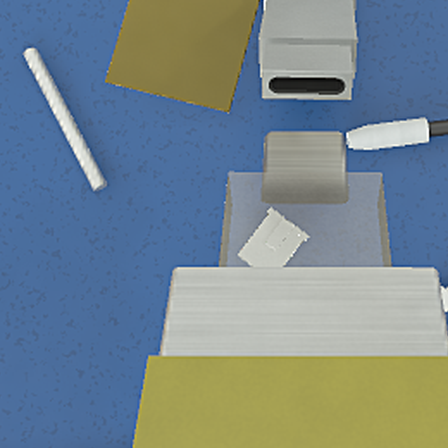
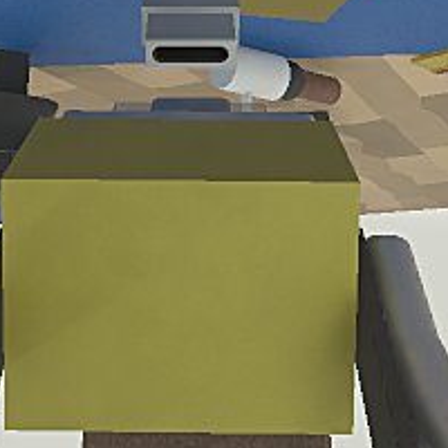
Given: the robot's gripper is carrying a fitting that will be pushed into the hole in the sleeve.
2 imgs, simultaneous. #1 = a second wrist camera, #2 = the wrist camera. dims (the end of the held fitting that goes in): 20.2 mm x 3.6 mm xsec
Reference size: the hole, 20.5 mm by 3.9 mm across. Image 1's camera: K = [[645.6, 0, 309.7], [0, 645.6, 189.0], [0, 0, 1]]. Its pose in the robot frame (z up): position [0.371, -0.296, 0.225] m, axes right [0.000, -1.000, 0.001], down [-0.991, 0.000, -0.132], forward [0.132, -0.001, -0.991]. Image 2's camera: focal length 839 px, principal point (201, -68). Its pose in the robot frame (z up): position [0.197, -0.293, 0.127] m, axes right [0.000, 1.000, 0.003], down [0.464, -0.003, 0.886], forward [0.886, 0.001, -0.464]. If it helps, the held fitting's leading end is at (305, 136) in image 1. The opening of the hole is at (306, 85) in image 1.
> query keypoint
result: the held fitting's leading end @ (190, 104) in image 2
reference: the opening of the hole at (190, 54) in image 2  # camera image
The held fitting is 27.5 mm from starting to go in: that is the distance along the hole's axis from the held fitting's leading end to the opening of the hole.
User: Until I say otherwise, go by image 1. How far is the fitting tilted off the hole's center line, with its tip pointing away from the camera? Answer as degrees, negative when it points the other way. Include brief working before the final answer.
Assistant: Tip at (305, 136)
50 mm back along its center line: (305, 313)
If it were straight, that would be at (300, 276)
The difference has a component of 42.0 px away from the camera
At about 3.71 px/mm, that's 42.0 / 3.71 = 11.3 mm
Its tail end leans asin(11.3 / 50) = 13° that way, so its tip points towards the camera
Answer: -13
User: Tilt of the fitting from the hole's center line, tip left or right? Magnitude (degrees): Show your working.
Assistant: Tip at (305, 136)
50 mm back along its center line: (305, 313)
If it were straight, that would be at (300, 276)
The difference has a component of 6.4 px right
At about 5.2 px/mm, that's 6.4 / 5.2 = 1.2 mm
Its tail end leans asin(1.2 / 50) = 1° that way, so its tip points left
Answer: 1° left
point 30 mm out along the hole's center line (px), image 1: (305, 141)
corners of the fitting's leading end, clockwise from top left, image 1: (267, 131), (343, 131), (342, 141), (267, 141)
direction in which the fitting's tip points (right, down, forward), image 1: [-0.01, -0.76, 0.65]
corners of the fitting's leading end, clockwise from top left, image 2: (153, 97), (228, 97), (228, 111), (153, 110)
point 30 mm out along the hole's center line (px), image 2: (190, 109)
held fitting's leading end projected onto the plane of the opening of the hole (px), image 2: (190, 54)
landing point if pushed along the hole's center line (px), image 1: (306, 86)
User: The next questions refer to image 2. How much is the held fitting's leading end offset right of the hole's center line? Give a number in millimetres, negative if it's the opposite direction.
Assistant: 0.0
